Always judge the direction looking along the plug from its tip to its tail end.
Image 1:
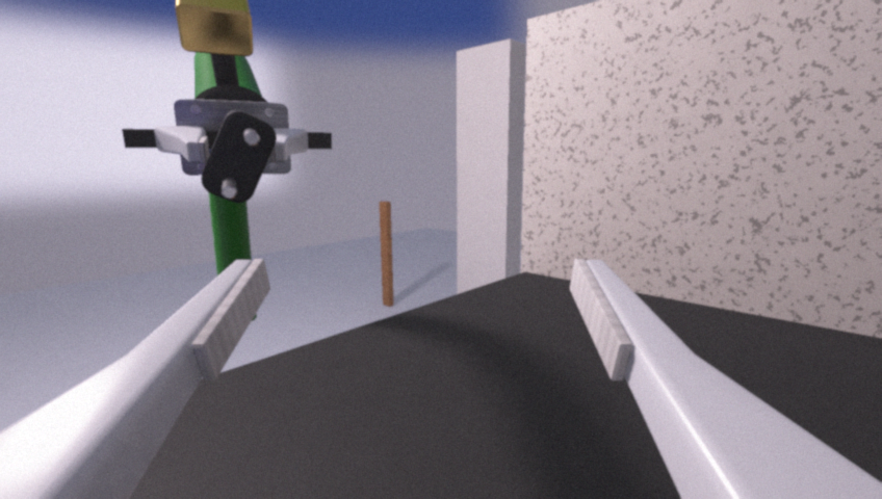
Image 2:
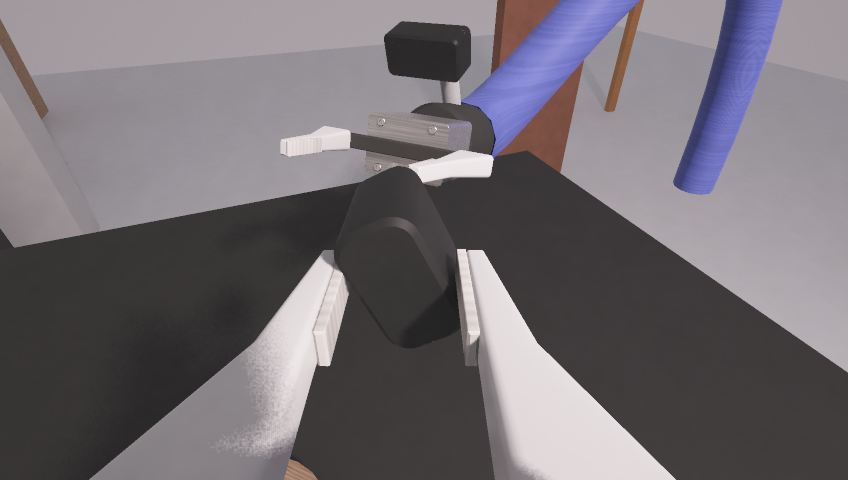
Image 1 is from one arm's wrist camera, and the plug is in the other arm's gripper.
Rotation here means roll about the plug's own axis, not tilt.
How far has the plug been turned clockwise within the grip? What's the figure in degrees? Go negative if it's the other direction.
26
